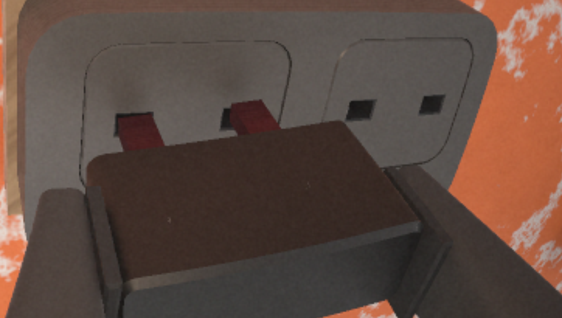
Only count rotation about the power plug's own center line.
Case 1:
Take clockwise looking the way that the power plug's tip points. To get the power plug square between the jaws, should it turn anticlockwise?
No
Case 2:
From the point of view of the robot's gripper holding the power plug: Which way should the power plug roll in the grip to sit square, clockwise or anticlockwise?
Clockwise
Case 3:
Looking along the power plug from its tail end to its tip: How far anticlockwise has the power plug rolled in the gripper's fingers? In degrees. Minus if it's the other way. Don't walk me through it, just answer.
+6
